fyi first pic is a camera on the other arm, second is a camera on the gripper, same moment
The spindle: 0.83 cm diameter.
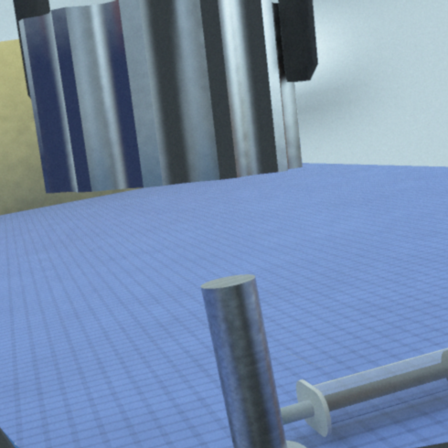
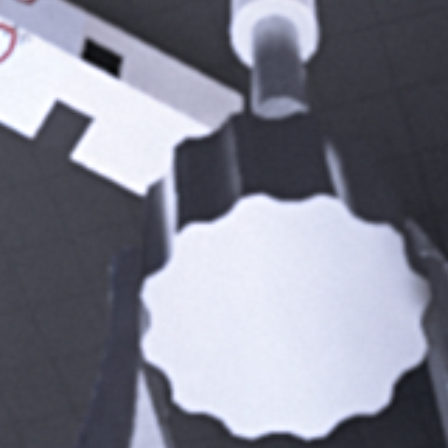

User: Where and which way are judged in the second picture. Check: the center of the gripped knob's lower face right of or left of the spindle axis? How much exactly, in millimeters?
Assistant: Left, 2.6 mm
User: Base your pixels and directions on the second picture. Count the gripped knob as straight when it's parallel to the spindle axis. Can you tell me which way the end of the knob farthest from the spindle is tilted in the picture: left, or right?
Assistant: Right
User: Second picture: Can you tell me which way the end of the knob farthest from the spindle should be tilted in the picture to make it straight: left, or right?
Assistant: Left
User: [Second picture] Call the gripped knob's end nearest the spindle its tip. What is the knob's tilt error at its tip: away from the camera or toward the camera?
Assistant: The tip is off by 2° away from the camera.
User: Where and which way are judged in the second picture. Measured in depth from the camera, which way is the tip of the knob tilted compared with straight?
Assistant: Away from the camera
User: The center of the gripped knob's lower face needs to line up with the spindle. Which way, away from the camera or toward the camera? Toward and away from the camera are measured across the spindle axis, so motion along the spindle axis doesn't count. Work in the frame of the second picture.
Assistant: Toward
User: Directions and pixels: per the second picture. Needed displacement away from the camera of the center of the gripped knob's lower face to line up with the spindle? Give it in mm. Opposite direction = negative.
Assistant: -6.1
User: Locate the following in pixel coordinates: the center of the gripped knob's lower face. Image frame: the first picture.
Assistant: (175, 178)
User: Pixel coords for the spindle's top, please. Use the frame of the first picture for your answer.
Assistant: (228, 281)
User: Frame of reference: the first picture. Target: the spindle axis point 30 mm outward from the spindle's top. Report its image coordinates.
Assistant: (187, 74)
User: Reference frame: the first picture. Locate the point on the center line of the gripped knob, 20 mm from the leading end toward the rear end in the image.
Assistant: (156, 27)
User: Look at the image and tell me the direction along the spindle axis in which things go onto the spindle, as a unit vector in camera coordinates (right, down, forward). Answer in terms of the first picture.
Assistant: [0.16, 0.96, 0.25]
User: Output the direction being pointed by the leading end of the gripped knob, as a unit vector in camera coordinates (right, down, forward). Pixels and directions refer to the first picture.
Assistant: [0.09, 0.97, 0.22]
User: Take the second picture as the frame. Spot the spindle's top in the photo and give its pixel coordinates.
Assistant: (281, 121)
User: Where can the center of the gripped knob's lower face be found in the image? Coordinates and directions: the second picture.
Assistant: (268, 222)
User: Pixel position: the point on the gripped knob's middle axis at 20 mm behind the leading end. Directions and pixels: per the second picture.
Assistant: (284, 314)
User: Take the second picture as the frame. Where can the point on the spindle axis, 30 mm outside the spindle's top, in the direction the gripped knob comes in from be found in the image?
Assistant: (290, 245)
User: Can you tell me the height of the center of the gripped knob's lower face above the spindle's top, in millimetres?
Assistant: 16.4 mm
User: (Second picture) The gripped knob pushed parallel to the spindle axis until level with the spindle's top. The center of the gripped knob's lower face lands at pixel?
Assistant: (265, 157)
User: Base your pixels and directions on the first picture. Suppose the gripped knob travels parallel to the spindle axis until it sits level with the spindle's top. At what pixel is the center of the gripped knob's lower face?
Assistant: (199, 293)
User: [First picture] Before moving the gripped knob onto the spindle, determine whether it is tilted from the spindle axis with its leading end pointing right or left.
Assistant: Left
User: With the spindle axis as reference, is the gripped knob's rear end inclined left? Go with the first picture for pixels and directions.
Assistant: No
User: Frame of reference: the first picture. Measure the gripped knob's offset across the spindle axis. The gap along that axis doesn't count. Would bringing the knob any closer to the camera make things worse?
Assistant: Yes
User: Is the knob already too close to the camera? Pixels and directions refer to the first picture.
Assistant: Yes
